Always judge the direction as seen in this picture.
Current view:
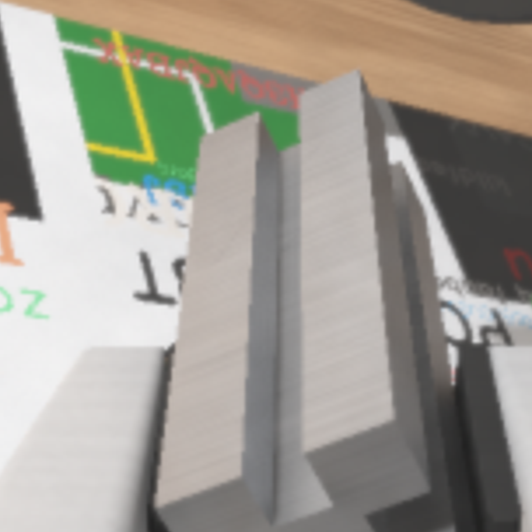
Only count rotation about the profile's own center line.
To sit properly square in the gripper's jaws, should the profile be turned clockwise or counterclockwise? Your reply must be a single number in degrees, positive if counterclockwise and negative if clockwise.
-25
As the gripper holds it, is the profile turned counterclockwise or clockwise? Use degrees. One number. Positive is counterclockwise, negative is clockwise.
+25
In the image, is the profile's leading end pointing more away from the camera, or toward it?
away
